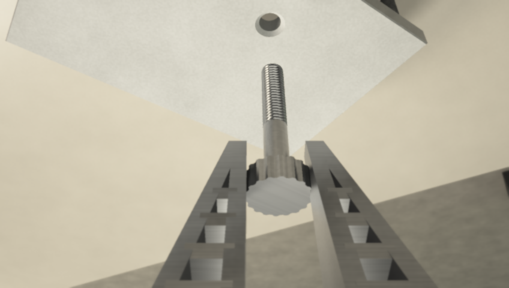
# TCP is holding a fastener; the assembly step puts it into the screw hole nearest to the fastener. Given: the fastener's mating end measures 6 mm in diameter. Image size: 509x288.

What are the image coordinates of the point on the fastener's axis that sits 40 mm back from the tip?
(278, 193)
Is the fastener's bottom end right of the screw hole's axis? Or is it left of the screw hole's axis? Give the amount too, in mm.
0.0 mm
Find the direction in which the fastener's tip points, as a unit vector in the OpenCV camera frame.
[0.00, -0.75, 0.66]
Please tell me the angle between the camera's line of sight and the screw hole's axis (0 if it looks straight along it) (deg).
36°
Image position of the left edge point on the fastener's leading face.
(261, 71)
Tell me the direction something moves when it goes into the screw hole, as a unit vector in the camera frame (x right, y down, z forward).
[0.00, -0.78, 0.63]
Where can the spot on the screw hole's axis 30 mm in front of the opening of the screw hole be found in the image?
(273, 96)
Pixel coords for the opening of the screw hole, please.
(270, 24)
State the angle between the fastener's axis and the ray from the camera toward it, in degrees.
39°
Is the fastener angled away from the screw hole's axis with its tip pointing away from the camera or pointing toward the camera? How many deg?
away, 3°
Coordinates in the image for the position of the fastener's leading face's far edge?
(272, 79)
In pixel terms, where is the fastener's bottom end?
(272, 71)
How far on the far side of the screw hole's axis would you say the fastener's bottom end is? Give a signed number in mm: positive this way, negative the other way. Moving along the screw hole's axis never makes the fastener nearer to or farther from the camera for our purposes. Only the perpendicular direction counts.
-0.1
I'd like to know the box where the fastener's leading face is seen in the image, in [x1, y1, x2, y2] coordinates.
[261, 62, 283, 79]
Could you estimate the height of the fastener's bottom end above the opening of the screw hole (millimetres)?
20.6 mm
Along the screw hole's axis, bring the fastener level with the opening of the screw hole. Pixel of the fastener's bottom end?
(270, 24)
